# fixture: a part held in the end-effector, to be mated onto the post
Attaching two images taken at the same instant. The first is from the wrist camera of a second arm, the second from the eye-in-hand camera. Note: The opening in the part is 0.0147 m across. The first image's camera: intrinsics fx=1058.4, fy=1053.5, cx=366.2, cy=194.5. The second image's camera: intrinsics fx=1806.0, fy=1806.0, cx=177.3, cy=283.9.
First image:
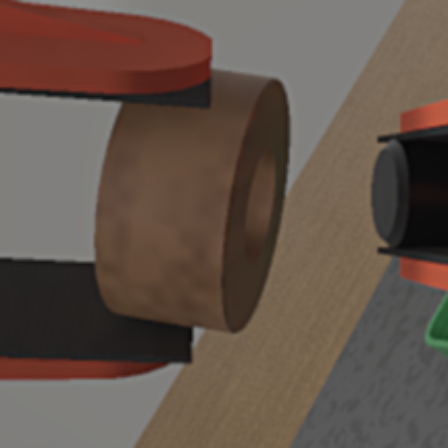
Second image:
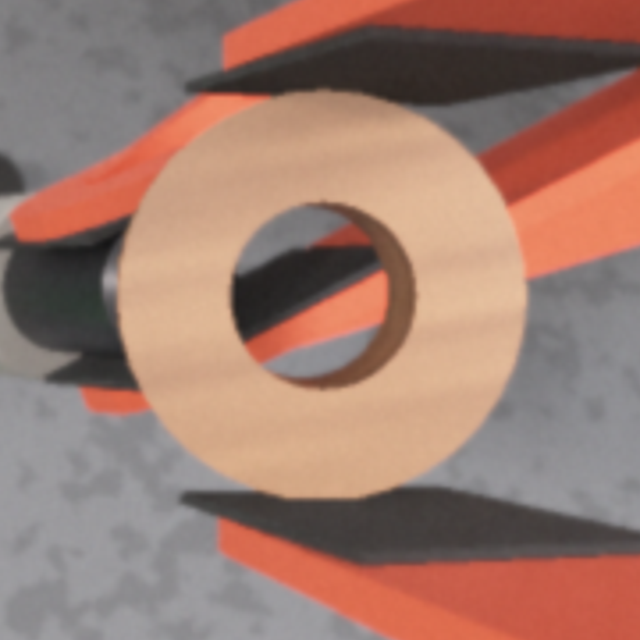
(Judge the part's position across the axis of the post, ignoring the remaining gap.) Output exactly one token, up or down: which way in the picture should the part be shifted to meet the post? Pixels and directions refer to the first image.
up

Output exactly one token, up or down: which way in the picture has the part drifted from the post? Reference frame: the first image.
down

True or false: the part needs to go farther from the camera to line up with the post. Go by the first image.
True

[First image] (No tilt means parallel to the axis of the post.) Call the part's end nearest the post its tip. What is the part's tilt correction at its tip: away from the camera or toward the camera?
The tip needs 22° away from the camera.

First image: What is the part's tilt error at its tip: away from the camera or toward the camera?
The tip is off by 22° toward the camera.

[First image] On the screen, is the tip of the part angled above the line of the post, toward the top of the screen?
No
